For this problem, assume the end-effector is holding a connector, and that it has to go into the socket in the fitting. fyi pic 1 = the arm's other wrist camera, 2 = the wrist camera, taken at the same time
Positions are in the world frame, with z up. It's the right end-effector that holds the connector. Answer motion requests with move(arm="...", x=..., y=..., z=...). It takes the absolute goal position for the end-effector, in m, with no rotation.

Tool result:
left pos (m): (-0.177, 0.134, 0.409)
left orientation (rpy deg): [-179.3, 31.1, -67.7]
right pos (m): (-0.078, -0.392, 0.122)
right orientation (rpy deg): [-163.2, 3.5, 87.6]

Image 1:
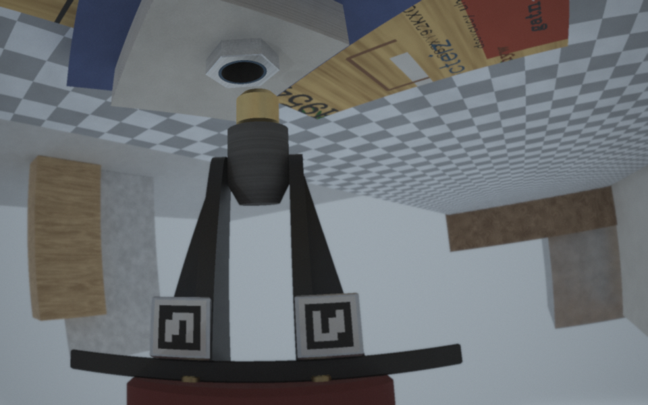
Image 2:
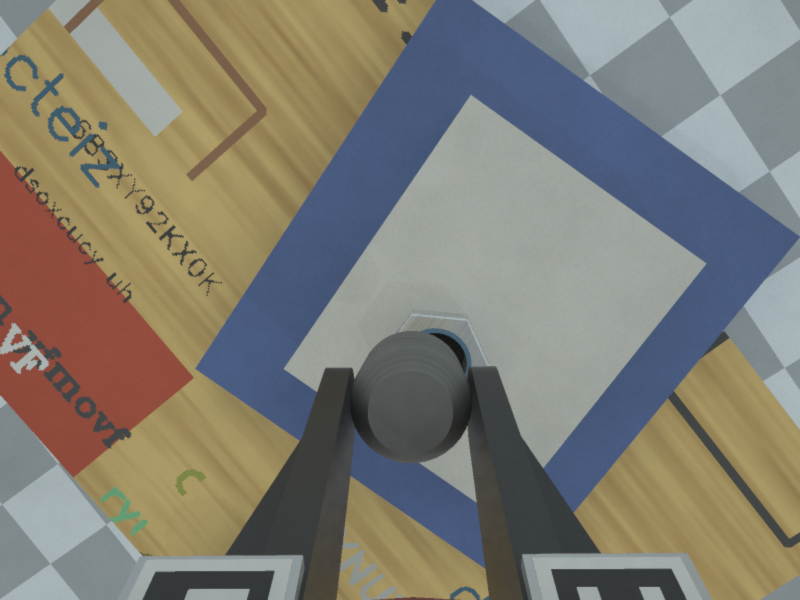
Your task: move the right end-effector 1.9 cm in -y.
move(arm="right", x=-0.078, y=-0.411, z=0.122)

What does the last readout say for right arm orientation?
[-163.2, 3.5, 87.6]
